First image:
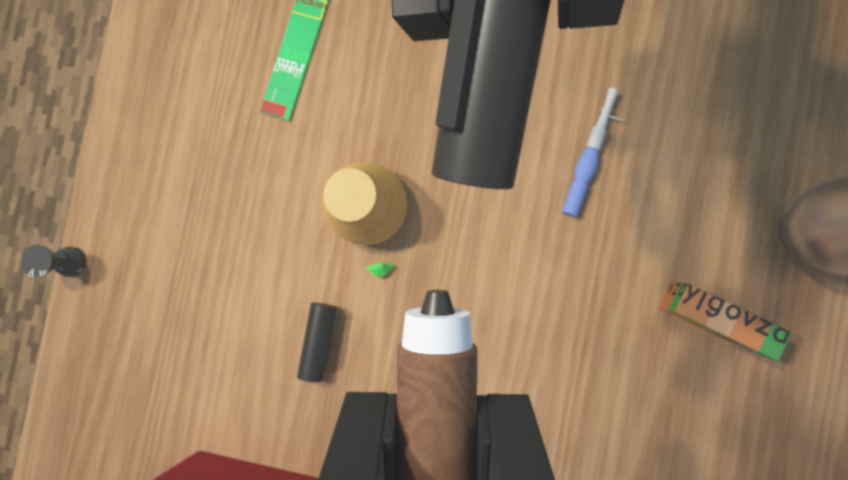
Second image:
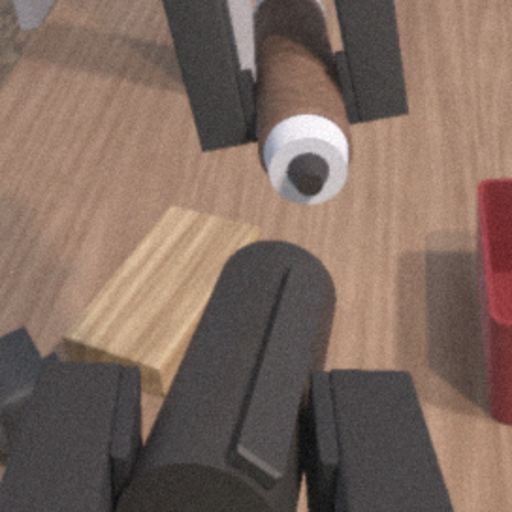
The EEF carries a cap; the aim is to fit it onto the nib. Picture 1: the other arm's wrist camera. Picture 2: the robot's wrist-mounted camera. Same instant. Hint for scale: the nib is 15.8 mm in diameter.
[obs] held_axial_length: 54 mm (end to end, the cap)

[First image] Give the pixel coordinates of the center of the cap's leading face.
[472, 181]

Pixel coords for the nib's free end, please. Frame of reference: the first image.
[437, 291]

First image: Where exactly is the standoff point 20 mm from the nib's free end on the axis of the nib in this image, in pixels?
[438, 201]

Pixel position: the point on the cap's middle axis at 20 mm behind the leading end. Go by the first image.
[488, 90]

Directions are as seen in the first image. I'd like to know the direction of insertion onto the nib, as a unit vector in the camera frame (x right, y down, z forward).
[-0.01, 1.00, 0.05]

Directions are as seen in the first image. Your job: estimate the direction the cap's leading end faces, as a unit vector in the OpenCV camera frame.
[-0.15, 0.96, 0.24]

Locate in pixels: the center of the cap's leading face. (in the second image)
[276, 293]

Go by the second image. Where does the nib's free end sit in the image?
[309, 185]

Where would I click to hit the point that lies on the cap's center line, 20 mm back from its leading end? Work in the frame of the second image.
[254, 363]

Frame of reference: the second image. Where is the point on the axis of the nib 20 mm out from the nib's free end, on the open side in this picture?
[318, 251]

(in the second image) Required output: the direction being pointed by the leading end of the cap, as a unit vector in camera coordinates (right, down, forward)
[0.23, -0.26, 0.94]

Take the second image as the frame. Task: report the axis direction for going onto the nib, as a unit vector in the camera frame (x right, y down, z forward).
[0.04, -0.41, 0.91]

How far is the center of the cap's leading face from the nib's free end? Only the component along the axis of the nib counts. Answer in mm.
24.6 mm

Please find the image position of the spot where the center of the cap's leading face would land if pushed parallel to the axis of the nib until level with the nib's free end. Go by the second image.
[271, 208]

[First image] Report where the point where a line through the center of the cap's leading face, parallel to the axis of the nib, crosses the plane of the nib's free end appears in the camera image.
[471, 289]

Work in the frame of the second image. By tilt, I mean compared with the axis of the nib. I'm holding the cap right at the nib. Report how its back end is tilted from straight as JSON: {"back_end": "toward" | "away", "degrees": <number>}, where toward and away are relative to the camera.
{"back_end": "toward", "degrees": 10}

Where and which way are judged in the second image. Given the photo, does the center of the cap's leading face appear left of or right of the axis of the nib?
Left

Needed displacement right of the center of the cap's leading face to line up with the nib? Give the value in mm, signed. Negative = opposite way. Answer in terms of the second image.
+7.2

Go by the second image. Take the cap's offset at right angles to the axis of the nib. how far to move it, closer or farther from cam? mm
closer, 4.1 mm

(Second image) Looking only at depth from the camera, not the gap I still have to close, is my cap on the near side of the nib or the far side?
It's on the far side.

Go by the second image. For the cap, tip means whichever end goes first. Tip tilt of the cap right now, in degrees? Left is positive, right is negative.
-10°
